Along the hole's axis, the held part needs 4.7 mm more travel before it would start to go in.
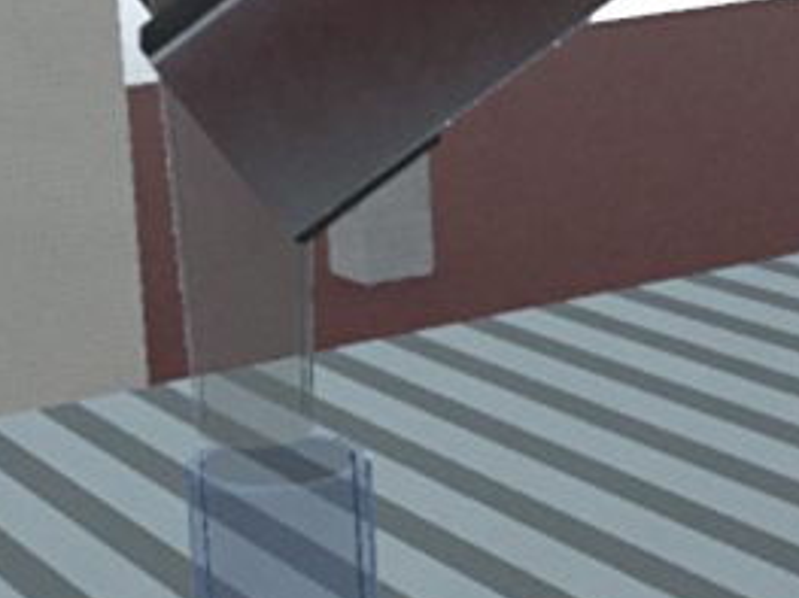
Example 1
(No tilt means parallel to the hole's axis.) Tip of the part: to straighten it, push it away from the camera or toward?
Toward
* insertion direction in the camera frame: [0.07, 0.98, 0.18]
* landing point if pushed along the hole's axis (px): (258, 474)
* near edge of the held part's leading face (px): (256, 448)
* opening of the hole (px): (277, 460)
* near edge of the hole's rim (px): (279, 485)
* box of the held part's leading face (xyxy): [196, 405, 314, 448]
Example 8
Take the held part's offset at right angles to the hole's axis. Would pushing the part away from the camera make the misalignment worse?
No
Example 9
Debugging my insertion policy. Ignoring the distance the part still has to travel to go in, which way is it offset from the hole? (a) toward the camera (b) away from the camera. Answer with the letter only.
a
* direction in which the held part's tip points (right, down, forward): [0.07, 0.97, 0.25]
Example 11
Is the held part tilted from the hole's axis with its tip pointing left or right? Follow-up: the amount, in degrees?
left, 0.1 degrees
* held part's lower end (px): (255, 426)
